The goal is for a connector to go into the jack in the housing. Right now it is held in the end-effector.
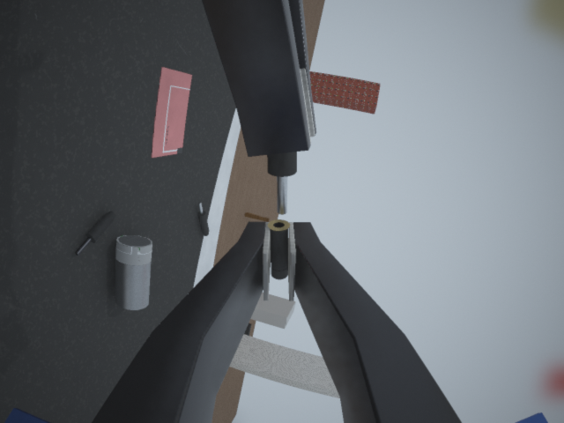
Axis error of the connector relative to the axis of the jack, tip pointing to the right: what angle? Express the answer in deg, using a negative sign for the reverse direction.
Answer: 0

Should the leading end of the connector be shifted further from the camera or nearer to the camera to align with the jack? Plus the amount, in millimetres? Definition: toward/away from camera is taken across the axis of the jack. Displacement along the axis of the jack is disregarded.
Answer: 8 mm nearer

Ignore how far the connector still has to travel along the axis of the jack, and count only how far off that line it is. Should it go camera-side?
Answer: Yes.

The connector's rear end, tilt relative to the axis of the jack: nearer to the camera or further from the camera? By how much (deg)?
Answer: 3° nearer

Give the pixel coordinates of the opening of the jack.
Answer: [278, 225]

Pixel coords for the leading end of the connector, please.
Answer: [282, 213]

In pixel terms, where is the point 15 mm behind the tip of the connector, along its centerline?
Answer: [282, 178]

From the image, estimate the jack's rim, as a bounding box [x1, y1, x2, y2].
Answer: [273, 222, 284, 227]

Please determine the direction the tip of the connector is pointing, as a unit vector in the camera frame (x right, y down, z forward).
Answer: [0.00, 0.87, 0.50]

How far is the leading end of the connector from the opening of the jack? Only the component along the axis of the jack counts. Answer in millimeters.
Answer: 1 mm

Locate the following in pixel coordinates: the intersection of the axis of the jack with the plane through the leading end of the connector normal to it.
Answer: [278, 222]

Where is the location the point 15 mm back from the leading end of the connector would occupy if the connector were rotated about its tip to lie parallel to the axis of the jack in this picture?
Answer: [282, 177]

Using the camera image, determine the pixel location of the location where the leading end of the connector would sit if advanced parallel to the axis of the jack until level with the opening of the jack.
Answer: [282, 215]
